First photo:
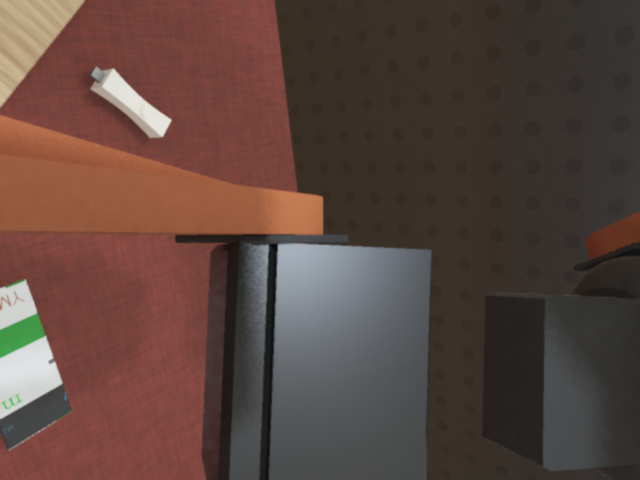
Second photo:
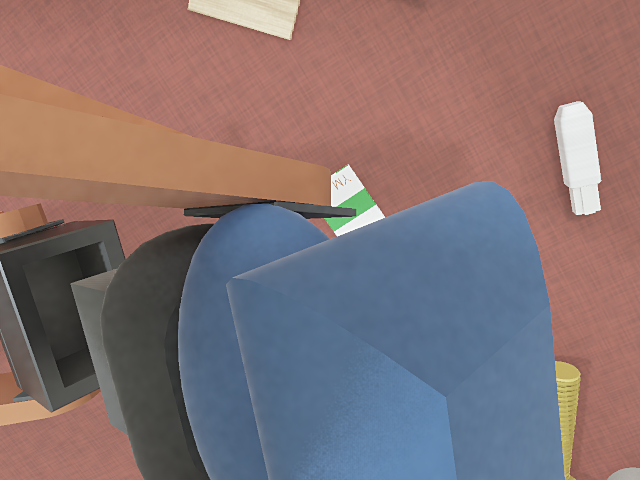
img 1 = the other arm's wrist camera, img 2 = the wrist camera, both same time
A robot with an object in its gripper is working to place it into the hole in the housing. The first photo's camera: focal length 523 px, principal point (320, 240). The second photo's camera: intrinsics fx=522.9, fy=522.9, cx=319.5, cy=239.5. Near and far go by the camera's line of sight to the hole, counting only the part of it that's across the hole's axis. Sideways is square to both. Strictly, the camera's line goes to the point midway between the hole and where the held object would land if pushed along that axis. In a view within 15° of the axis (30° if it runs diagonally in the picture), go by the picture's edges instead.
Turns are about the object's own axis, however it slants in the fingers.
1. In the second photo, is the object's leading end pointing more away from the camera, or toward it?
away
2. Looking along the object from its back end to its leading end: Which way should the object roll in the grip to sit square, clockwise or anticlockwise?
clockwise
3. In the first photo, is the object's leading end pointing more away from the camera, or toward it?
toward
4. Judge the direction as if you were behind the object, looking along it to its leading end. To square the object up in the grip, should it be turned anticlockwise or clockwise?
clockwise
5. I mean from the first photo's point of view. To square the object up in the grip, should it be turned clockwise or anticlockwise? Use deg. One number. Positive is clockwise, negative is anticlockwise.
-16
